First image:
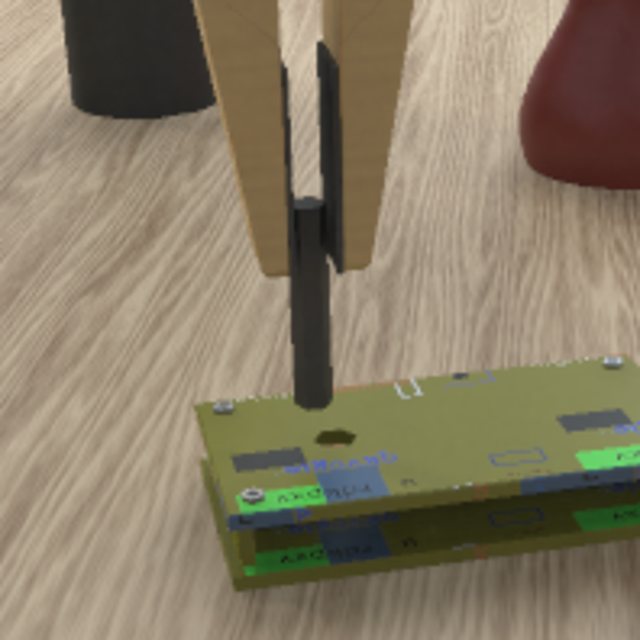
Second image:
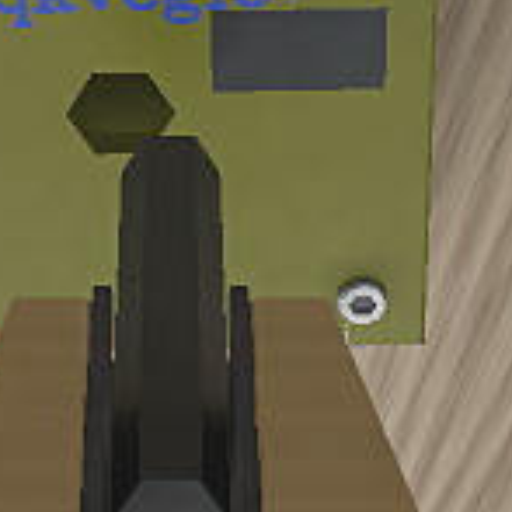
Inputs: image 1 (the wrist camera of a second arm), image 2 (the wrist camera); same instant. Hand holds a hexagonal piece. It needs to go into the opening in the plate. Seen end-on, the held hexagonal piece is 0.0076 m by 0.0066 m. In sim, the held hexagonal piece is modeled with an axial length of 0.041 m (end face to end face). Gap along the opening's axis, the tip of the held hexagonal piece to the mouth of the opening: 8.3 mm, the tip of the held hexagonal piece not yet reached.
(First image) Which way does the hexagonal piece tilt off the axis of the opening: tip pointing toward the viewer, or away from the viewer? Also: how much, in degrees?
2.2 deg away

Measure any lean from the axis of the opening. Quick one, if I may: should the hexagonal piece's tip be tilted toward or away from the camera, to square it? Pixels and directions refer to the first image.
Toward

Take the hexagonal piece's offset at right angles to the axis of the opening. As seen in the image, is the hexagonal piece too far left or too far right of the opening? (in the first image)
Too far left

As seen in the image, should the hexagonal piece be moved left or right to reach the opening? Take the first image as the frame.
Right

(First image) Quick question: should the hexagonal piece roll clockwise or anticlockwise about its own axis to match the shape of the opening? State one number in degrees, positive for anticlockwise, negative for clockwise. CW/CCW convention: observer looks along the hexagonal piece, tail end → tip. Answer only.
1.3

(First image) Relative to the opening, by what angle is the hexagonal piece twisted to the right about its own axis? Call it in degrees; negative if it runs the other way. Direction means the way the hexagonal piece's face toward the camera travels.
-1.3
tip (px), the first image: (313, 402)
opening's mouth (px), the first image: (335, 438)
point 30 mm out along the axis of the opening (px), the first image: (329, 296)
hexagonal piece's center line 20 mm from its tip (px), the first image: (310, 308)
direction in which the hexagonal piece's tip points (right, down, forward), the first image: [0.03, 0.83, 0.55]
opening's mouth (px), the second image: (121, 113)
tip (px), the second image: (170, 170)
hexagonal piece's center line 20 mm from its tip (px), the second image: (170, 321)
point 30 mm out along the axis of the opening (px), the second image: (113, 346)
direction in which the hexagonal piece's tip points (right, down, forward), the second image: [0.00, -0.44, 0.90]
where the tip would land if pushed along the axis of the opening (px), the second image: (170, 113)
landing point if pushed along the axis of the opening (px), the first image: (315, 440)

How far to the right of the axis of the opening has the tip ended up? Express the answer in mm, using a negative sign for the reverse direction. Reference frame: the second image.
4.0

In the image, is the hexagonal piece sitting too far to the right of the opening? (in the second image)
Yes

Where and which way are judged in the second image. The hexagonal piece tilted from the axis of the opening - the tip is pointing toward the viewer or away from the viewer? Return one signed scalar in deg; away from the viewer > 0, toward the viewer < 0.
2.2

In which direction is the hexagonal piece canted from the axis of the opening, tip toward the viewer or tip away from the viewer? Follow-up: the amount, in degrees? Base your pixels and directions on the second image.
2.2 deg away
